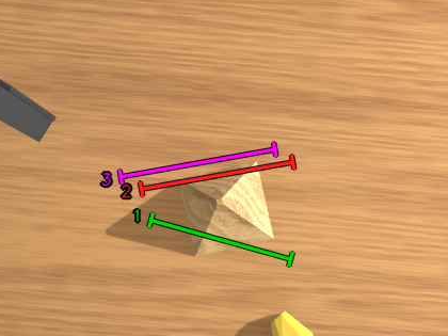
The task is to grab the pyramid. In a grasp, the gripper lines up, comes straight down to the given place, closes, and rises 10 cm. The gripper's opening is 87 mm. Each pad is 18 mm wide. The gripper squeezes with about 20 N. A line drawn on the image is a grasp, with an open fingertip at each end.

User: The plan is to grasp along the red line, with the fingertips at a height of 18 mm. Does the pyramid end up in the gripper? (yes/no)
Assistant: no
